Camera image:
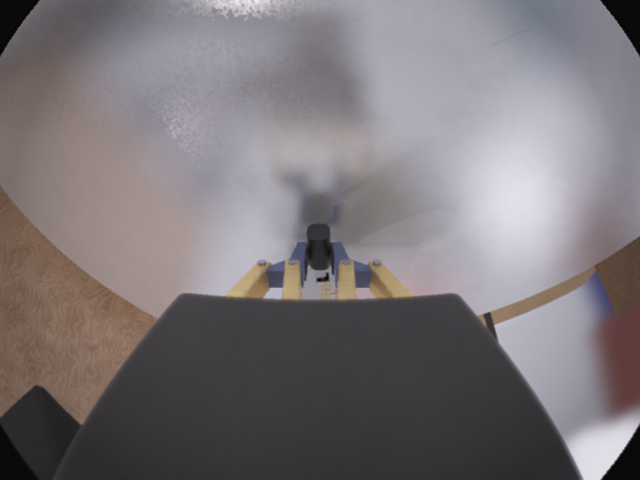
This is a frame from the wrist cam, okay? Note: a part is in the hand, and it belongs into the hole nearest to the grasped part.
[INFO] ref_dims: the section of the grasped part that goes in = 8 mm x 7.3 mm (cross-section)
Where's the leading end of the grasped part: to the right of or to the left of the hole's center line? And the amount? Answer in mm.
1.6 mm left
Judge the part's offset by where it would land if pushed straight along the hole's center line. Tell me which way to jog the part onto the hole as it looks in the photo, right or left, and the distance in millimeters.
Right, 1.6 millimeters
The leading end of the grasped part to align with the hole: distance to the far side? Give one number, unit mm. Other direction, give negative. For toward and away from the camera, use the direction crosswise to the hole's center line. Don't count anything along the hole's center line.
-1.7
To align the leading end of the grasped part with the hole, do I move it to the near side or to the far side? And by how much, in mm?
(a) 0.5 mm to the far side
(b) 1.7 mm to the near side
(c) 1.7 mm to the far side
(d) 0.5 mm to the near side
b
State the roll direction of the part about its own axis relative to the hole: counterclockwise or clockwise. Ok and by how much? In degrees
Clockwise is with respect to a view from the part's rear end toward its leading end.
0.0 degrees
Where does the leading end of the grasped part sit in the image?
(320,272)
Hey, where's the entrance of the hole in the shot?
(322,276)
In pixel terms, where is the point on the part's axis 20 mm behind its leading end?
(319,255)
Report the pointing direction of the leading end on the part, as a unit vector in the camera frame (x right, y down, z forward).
[0.03, 0.65, 0.76]
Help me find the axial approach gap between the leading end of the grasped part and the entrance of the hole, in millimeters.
2.3
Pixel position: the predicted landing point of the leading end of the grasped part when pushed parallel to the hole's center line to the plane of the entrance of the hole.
(320,274)
